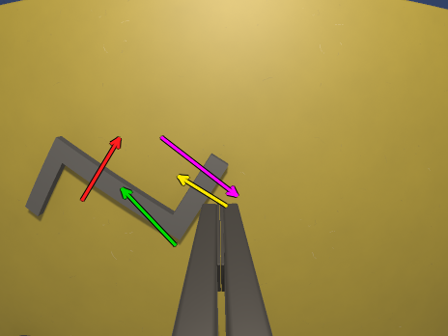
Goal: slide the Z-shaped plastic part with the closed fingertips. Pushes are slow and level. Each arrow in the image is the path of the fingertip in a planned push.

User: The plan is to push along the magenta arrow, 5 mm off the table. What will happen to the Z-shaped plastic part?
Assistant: It slides, and turns clockwise by about 15° (seen from above).

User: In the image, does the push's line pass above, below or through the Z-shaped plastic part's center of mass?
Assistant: Above it

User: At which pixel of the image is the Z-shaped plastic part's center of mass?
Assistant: (117, 187)
